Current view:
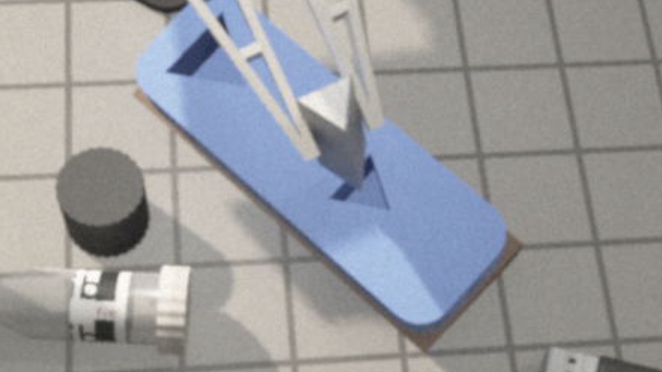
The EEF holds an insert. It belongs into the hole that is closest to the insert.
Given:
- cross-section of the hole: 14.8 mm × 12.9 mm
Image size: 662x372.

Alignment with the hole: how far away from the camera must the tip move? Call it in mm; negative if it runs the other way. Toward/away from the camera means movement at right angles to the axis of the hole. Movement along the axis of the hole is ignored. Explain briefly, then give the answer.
Tip at x=349, y=166, hole at x=363, y=187
Gap along the axis ≈ 8.9 mm
Pushed straight in, it lands at x=352, y=177
Its miss has a component of 12.2 px away from the camera
Scale that way ≈ 4.09 px/mm
Offset = 12.2 / 4.09 = 3.0 mm
Answer: -3.0
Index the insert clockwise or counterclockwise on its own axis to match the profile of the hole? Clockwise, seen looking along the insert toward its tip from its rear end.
Counterclockwise
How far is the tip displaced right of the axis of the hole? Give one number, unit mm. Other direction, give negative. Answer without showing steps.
-1.9
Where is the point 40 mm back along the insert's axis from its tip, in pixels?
x=332, y=106
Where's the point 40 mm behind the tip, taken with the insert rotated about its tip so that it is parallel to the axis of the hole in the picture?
x=332, y=106
